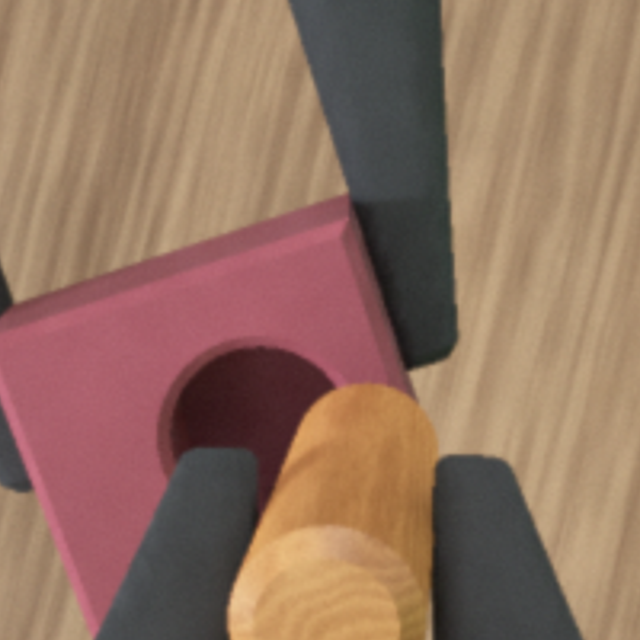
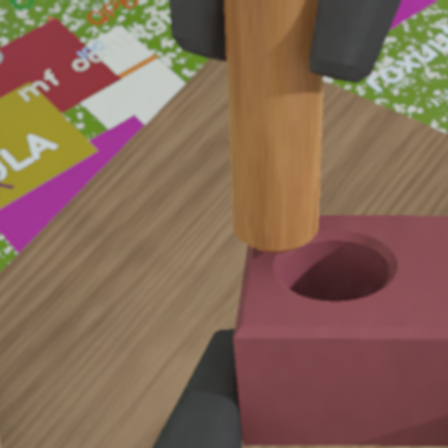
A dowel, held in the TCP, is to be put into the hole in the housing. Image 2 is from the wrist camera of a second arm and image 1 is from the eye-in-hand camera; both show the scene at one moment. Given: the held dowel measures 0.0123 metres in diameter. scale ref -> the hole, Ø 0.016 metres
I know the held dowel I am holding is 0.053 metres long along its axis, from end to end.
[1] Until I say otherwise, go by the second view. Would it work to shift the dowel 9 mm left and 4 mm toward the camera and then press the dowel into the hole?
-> Not yet. That move goes the wrong way. Swing the dowel's back end 3° left and 2° away from the camera, pivoting on its leading end. Shift the dowel 9 mm right and 4 mm toward the camera. Then guide it straight in.
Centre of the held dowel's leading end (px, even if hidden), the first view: [367, 450]
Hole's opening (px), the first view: [260, 438]
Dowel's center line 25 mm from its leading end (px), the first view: [351, 520]
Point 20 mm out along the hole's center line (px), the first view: [249, 495]
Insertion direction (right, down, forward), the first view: [-0.02, -0.26, 0.97]
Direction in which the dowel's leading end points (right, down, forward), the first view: [0.04, -0.24, 0.97]
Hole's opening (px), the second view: [335, 264]
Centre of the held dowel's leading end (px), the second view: [275, 234]
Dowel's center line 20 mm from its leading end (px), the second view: [275, 109]
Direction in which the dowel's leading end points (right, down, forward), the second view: [-0.06, 0.74, 0.67]
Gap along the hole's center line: 3 mm
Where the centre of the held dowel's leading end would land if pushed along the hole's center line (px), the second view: [276, 251]
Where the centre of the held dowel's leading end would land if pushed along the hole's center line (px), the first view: [367, 442]

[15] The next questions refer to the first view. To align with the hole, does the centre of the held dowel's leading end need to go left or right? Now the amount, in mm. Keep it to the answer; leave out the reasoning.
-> Left, 9 mm
